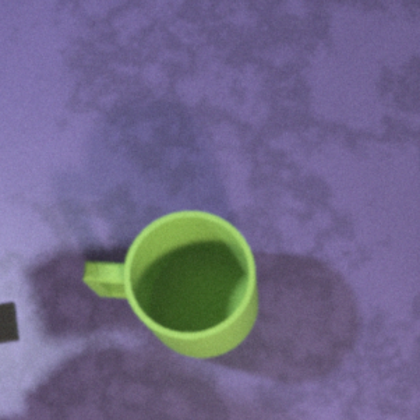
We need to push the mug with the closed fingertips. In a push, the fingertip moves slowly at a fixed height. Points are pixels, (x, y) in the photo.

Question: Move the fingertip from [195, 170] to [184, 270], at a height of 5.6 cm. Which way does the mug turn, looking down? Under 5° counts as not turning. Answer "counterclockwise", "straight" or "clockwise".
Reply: straight
